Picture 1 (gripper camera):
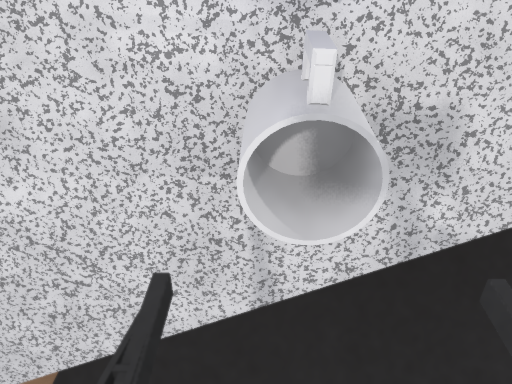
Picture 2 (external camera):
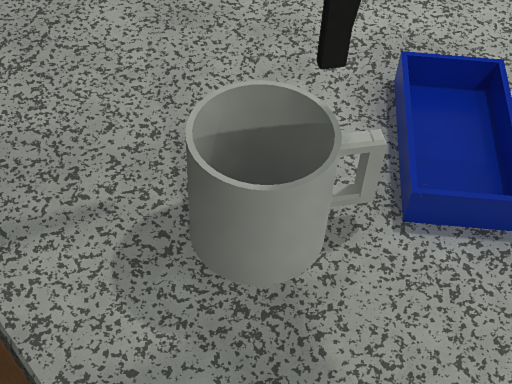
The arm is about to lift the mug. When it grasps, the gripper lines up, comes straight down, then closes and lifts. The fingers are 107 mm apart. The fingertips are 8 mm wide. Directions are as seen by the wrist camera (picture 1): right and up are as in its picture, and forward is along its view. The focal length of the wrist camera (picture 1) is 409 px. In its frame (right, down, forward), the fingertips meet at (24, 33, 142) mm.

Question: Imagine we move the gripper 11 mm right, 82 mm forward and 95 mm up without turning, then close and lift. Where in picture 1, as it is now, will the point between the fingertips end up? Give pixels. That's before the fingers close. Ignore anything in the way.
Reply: (319, 78)

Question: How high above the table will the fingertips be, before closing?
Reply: 50 mm

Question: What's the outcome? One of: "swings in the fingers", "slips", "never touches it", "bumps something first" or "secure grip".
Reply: secure grip
